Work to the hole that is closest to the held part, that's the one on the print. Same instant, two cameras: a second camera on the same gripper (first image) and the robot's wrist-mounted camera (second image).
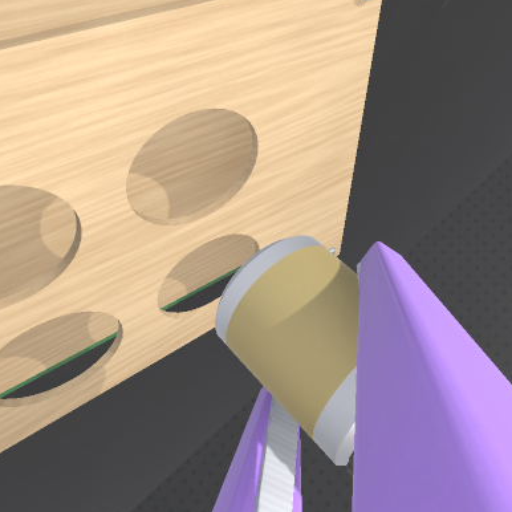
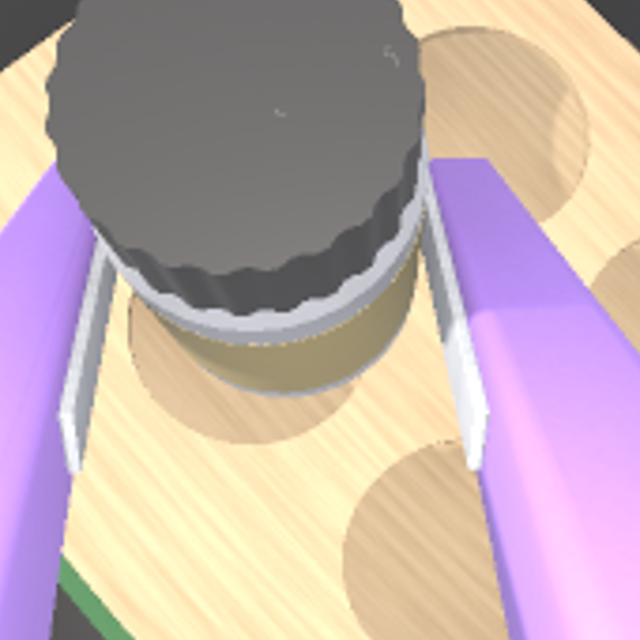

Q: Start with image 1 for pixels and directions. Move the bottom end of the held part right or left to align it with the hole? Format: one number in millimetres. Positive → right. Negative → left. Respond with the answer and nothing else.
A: +4.6
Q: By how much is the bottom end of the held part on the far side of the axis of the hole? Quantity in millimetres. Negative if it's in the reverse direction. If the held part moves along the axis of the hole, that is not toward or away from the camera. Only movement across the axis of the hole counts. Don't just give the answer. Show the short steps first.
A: Leading end at (265, 284), hole at (197, 170)
Gap along the axis ≈ 34.1 mm
Pushed straight in, it lands at (183, 185)
Its miss has a component of 3.6 px away from the camera
Scale that way ≈ 2.92 px/mm
Offset = 3.6 / 2.92 = 1.2 mm
=> +1.2
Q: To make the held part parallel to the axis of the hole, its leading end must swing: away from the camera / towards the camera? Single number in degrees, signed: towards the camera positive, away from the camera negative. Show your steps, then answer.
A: If it were straight, the held part would be seen about 62° from end-on
It's seen about 61° from end-on
Its back end leans 62 - 61 = 1° towards the camera, so its leading end points away from the camera
=> +1
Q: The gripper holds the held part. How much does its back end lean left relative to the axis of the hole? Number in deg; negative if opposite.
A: -5
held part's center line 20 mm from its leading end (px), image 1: (332, 347)
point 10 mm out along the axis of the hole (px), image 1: (219, 196)
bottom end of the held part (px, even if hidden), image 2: (287, 274)
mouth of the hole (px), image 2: (250, 323)
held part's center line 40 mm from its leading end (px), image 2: (246, 137)
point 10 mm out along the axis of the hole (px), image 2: (248, 309)
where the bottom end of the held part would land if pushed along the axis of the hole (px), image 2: (284, 331)
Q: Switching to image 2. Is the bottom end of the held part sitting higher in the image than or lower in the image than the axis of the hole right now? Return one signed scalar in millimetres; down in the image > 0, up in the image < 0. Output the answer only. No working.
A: +0.9
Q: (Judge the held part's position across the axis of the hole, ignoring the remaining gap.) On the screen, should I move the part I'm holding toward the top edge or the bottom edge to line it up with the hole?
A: top
